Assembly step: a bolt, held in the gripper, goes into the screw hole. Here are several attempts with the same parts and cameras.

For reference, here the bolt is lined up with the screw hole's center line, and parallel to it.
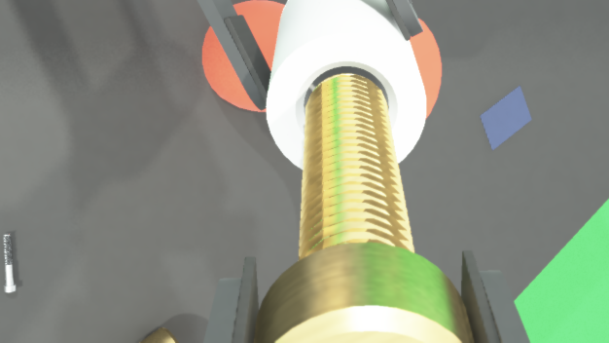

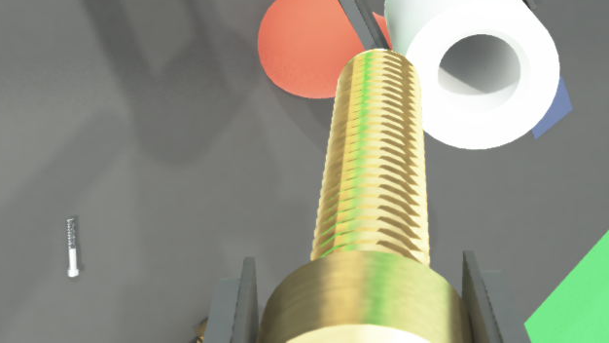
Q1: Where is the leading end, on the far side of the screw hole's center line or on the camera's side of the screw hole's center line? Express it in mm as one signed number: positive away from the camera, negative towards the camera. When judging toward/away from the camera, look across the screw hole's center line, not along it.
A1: -9
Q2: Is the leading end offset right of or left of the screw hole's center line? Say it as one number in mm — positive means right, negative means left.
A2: -23

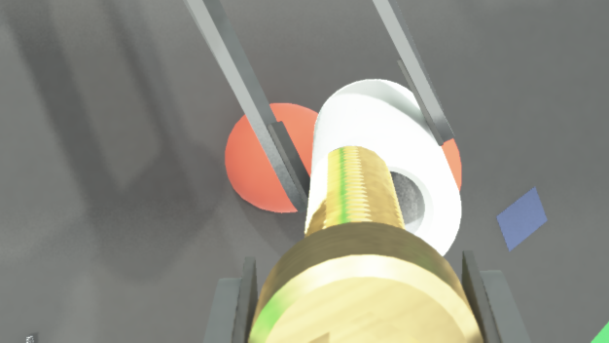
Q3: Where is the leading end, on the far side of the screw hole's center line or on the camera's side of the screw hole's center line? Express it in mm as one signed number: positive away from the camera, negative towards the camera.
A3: -10
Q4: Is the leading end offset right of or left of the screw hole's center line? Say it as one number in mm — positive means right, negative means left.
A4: -7

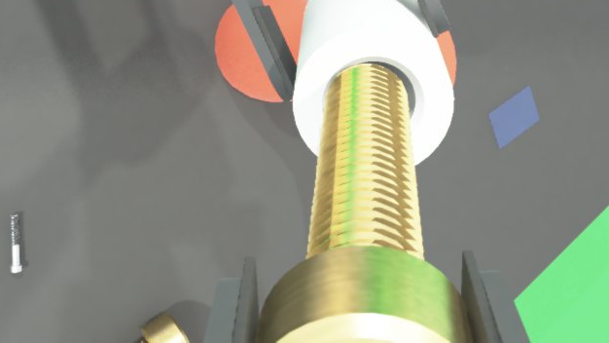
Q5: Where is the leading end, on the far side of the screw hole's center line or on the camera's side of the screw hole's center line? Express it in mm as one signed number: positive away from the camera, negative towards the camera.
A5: -2
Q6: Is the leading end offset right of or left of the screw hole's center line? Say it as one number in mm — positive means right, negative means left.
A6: -2

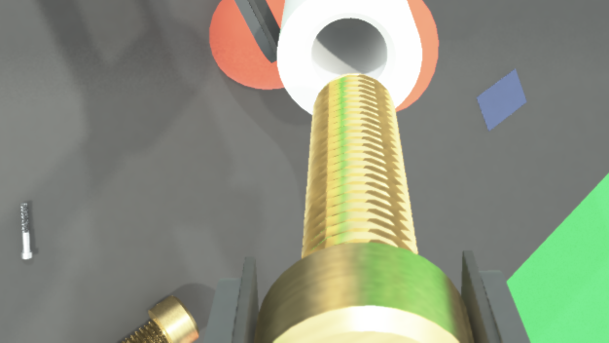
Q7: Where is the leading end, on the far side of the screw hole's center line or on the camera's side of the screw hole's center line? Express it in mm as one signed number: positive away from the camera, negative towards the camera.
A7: 5

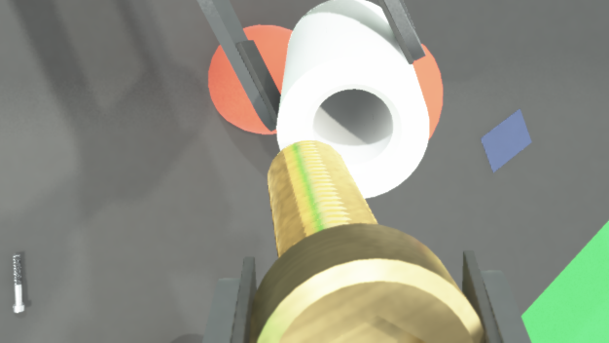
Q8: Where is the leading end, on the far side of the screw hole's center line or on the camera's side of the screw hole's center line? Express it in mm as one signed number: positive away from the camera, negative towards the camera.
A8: 8
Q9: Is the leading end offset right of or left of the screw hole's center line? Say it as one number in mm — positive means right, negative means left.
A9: -12

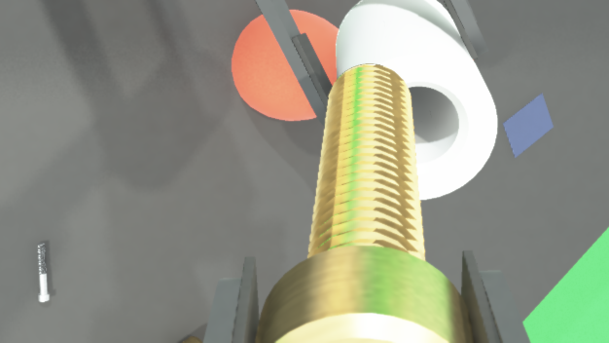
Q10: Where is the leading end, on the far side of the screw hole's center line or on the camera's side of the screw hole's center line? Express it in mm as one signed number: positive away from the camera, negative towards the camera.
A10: -10
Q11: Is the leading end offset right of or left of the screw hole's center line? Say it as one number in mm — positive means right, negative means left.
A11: -10

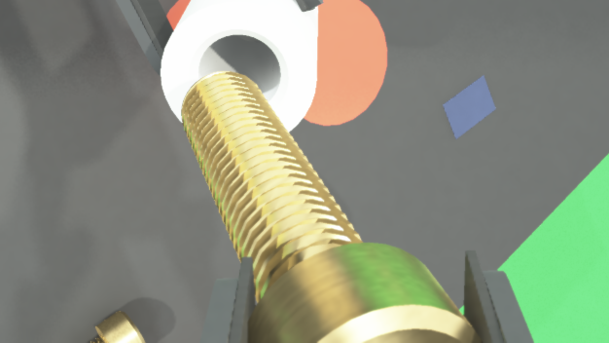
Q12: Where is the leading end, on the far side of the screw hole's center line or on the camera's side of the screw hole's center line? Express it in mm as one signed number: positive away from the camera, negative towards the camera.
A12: 3
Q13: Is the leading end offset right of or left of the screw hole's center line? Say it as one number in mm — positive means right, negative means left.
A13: -2
